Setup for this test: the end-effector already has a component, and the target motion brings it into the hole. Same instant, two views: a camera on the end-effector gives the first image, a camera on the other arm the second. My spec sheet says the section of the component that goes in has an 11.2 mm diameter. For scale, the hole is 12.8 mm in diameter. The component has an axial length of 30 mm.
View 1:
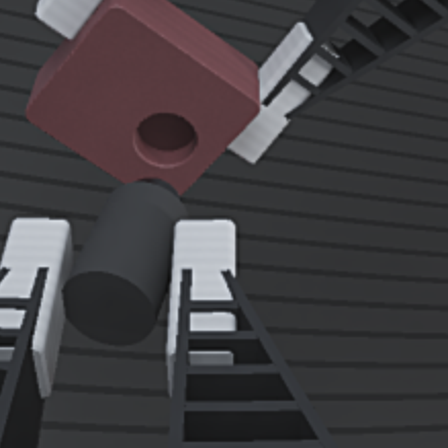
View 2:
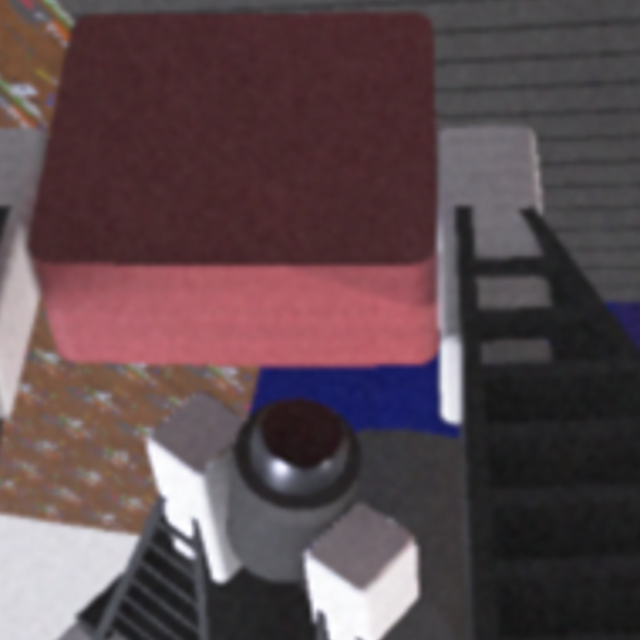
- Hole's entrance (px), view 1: [165, 140]
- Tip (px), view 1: [155, 199]
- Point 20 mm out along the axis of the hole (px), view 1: [159, 197]
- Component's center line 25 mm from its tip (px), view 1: [115, 289]
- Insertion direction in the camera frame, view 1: [-0.02, -0.40, 0.91]
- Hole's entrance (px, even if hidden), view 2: [330, 217]
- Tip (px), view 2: [301, 433]
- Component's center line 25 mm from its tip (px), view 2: [286, 515]
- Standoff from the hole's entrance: 31.9 mm
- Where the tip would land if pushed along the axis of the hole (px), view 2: [279, 267]
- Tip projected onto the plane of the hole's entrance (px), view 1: [165, 106]

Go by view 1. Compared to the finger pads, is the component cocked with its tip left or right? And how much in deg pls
Right, 11 deg

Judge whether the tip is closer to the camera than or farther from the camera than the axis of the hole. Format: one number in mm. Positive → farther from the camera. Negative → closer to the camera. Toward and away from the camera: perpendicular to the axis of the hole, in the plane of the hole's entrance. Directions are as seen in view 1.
-8.2

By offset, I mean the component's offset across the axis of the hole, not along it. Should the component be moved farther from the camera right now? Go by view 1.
Yes

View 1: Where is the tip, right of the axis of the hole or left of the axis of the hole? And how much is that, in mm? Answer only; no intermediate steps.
Left, 0.8 mm

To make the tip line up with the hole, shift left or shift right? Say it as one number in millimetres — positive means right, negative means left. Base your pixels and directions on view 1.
0.8

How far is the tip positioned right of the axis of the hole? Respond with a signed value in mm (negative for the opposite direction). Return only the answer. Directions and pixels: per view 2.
-5.7

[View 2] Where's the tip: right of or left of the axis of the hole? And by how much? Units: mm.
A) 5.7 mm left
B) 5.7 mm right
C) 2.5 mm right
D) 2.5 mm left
A

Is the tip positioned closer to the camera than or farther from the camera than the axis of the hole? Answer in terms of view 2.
Closer

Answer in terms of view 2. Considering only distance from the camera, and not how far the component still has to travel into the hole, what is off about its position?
It is too close to the camera

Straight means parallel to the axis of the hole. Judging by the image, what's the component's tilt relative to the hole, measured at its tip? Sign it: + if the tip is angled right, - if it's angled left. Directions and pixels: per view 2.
8°

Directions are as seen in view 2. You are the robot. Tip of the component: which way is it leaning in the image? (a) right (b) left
a
